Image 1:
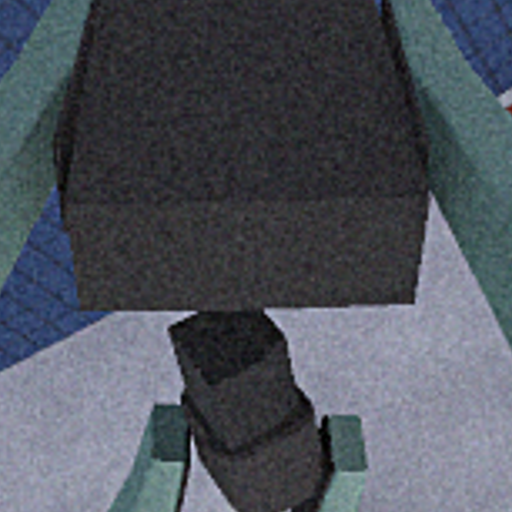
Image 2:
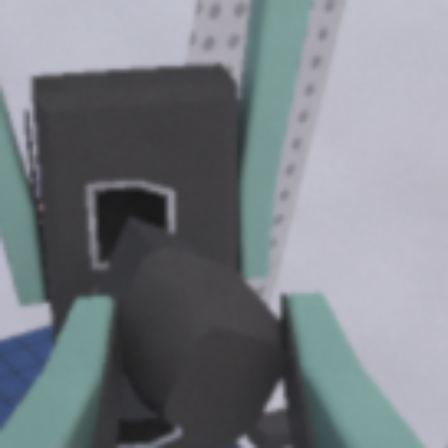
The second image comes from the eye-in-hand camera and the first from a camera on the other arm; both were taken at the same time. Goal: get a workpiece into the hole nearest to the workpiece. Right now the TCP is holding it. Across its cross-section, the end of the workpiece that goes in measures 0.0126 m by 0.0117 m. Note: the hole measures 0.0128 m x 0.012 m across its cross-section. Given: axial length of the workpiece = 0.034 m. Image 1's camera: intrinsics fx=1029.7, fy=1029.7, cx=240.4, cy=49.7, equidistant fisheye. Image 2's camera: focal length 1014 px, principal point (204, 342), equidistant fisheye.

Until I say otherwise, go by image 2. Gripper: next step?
Tilt the workpiece's rear end 9° left, pivoting on its tip. Roll it 27° counterclockwise, as seen from its rear end. Shift the workpiece 2.1 mm away from the camera. Then slide it straight in.

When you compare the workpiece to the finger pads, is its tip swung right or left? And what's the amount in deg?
Left, 17°
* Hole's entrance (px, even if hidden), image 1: (226, 184)
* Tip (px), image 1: (228, 335)
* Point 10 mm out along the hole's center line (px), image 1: (226, 249)
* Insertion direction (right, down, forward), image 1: [0.00, -0.85, -0.53]
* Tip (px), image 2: (147, 269)
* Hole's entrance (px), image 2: (132, 223)
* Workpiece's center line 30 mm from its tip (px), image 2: (217, 370)
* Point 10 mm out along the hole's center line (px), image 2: (138, 247)
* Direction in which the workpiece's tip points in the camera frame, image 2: [-0.31, -0.45, 0.84]
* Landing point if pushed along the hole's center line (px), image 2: (132, 211)
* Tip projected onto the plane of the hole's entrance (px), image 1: (227, 196)
